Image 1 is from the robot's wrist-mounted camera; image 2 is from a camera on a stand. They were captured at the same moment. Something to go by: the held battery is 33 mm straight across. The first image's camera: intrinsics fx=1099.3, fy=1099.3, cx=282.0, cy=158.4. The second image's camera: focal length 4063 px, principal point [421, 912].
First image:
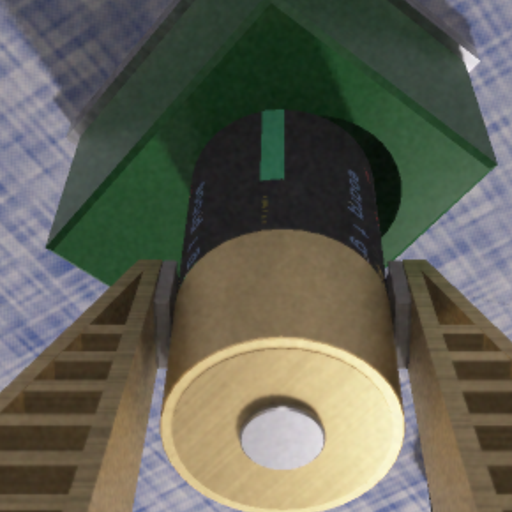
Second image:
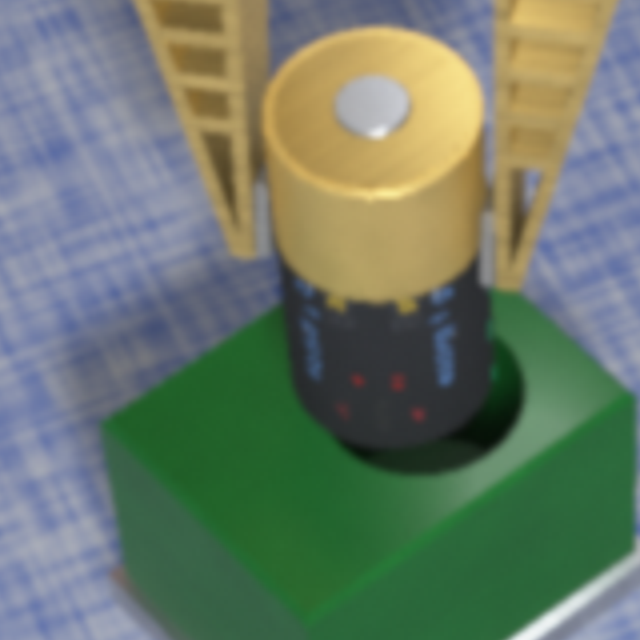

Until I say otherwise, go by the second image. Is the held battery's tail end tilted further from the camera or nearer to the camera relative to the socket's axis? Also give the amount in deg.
0°
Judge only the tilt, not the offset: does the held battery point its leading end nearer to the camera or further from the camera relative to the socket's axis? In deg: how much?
0°
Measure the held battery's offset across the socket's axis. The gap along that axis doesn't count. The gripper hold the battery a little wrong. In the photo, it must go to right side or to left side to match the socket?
Right side
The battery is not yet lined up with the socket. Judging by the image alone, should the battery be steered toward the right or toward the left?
Toward the right
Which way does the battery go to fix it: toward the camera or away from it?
Toward the camera, 4 mm.
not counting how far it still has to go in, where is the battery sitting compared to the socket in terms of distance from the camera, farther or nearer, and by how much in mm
farther, 4 mm
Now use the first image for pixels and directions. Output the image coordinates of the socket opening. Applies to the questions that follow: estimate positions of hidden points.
[311, 194]
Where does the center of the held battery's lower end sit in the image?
[282, 188]
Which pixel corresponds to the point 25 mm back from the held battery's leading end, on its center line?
[282, 271]
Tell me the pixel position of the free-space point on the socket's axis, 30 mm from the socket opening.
[315, 295]
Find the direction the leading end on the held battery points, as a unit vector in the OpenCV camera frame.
[0.00, -0.52, 0.86]
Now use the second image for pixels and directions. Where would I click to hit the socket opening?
[422, 393]
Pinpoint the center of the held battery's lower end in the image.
[392, 367]
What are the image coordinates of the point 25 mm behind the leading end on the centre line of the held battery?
[384, 267]
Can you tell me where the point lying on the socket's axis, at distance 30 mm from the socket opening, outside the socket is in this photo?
[414, 272]
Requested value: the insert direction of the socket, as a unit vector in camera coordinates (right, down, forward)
[0.04, 0.51, 0.86]
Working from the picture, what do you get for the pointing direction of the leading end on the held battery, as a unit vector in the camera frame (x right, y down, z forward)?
[0.04, 0.51, 0.86]
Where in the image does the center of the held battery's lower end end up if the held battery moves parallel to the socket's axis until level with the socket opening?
[393, 375]
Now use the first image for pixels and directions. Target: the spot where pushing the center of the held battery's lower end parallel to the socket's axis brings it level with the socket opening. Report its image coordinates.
[282, 181]
